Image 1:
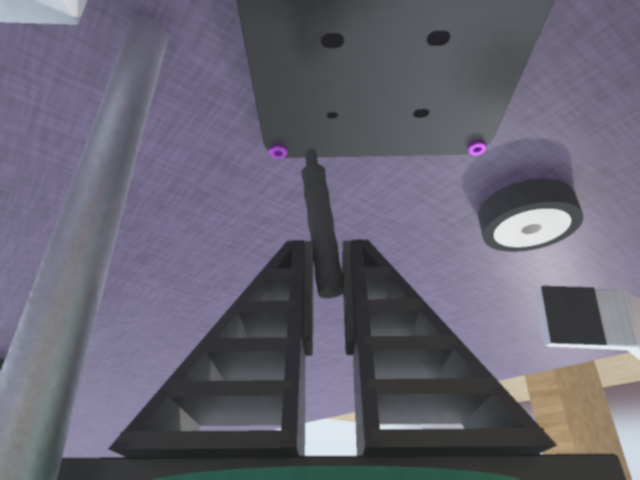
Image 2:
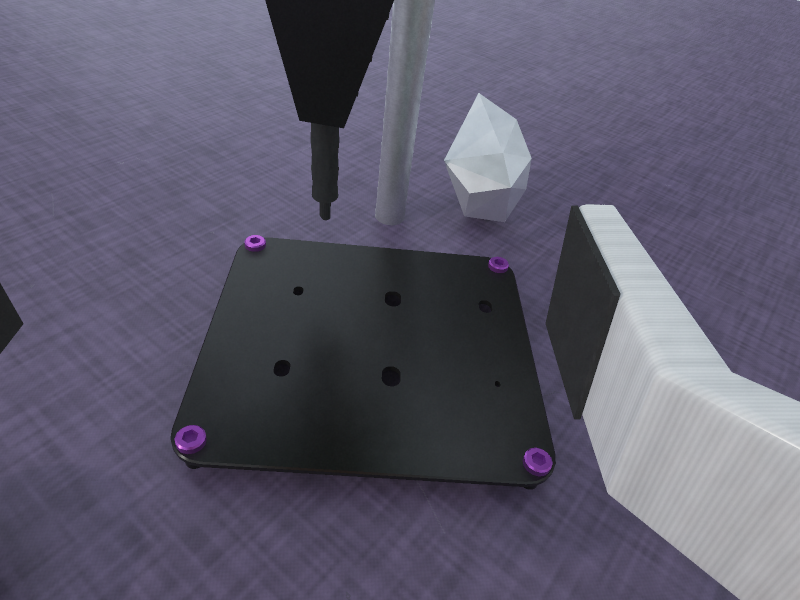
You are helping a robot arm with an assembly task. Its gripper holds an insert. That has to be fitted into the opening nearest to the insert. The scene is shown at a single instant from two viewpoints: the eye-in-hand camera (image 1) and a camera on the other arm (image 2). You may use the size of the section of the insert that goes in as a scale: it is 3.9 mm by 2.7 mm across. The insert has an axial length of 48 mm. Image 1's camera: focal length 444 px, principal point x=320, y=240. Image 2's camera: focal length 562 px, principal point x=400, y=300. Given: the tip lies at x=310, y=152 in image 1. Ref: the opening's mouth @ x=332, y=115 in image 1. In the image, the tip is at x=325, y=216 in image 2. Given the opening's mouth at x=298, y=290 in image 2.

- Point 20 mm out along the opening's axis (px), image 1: x=333, y=158
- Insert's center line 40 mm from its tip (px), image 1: x=327, y=265
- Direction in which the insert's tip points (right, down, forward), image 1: [-0.12, -0.86, 0.50]
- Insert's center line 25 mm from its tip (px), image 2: x=324, y=142
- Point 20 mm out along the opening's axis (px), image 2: x=297, y=238
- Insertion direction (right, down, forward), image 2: [-0.11, 0.74, 0.67]
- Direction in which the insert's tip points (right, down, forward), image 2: [-0.10, 0.65, 0.75]
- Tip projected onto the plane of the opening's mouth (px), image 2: x=323, y=277
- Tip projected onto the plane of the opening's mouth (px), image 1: x=310, y=99
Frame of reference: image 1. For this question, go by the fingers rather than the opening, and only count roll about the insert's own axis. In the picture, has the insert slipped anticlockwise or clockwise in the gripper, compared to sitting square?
anticlockwise
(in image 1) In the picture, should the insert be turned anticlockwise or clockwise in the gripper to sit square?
clockwise
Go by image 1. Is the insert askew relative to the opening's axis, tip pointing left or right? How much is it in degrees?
Left, 7 degrees
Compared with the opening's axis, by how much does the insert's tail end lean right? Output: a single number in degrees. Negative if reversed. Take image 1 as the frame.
7
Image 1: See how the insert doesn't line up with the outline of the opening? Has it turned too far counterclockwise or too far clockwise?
counterclockwise
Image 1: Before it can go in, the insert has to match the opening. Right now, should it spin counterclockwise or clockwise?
clockwise
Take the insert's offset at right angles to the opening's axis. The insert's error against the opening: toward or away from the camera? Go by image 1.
Toward
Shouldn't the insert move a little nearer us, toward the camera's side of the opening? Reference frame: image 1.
No
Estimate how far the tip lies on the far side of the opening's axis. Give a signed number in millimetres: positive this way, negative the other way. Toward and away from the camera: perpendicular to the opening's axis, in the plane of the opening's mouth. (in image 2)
6.5
